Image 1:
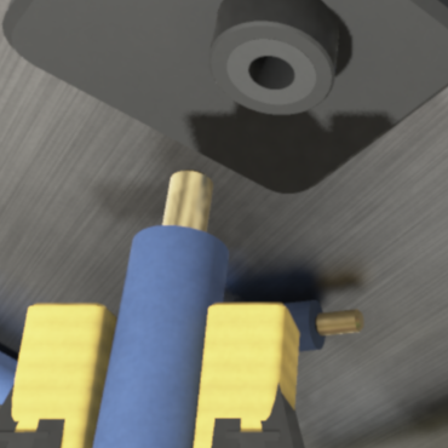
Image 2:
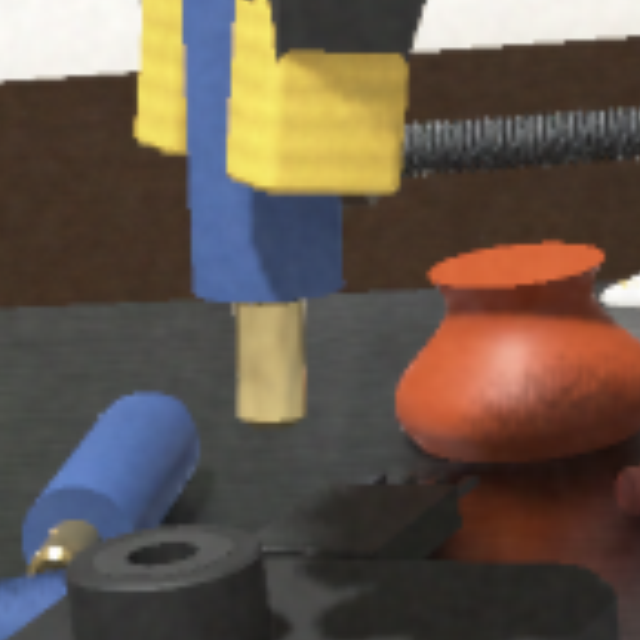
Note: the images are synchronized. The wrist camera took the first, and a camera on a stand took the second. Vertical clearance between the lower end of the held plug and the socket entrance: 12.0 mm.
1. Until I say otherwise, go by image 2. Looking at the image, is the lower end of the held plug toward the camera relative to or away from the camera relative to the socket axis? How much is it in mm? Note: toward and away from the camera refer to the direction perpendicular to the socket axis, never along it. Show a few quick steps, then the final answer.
Image 2: leading end at (272,423), socket at (162,554)
Image 1: leading end at (193,177), socket at (271,72)
Let g be the gap along the axis, d the offset away from image 2's camera, and s the offset to the right in image 2
s ≈ 10.2 mm
In image 2 it looks 9.2 mm out along the axis: 0.96 g + 0.29 d - 0.01 s = 9.2
In image 1 it looks -8.0 mm across the axis (right is positive): 1.0 d - 0.04 s = -8.0
Solving: g = 12.0 mm, d = -7.6 mm
Answer: 7.6 mm toward
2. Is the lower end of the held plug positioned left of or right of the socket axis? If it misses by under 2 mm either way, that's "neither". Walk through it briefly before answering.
Leading end at (272,423), socket at (162,554)
Gap along the axis ≈ 12.0 mm
Pushed straight in, it lands at (289,566)
Its miss has a component of 124.7 px right
Scale that way ≈ 12.21 px/mm
Offset = 124.7 / 12.21 = 10.2 mm
Answer: right
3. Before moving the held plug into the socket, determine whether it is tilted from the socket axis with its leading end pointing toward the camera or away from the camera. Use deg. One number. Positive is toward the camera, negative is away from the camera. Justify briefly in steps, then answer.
Leading end at (272,423)
10 mm back along its center line: (268,300)
If it were straight, that would be at (258,302)
The difference has a component of 1.0 px away from the camera
At about 2.91 px/mm, that's 1.0 / 2.91 = 0.3 mm
Its back end leans asin(0.3 / 10) = 2° that way, so its leading end points toward the camera
Answer: 2
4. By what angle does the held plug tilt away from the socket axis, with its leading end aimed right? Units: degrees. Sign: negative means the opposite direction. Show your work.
Leading end at (272,423)
10 mm back along its center line: (268,300)
If it were straight, that would be at (258,302)
The difference has a component of 10.3 px right
At about 12.68 px/mm, that's 10.3 / 12.68 = 0.8 mm
Its back end leans asin(0.8 / 10) = 5° that way, so its leading end points left
Answer: -5
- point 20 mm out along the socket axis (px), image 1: (253,190)
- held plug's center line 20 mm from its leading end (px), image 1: (171,313)
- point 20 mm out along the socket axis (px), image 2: (132,321)
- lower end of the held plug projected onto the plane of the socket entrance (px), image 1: (206,111)
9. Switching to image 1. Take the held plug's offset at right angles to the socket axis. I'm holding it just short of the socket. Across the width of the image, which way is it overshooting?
To the left.
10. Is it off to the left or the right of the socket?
left
